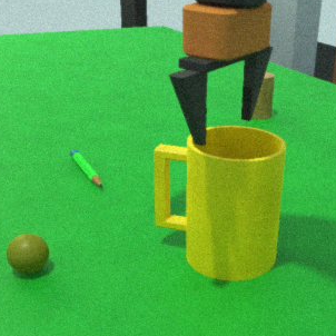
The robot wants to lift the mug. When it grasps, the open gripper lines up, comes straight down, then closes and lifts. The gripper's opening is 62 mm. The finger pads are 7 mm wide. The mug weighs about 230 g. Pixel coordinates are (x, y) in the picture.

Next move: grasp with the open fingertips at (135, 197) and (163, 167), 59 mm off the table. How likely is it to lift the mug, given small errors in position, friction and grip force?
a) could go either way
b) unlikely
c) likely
a
